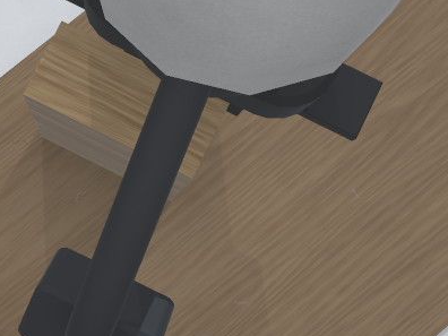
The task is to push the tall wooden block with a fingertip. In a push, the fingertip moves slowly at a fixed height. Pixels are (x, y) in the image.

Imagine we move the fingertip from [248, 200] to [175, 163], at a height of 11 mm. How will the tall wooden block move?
It slides along with almost no turn.
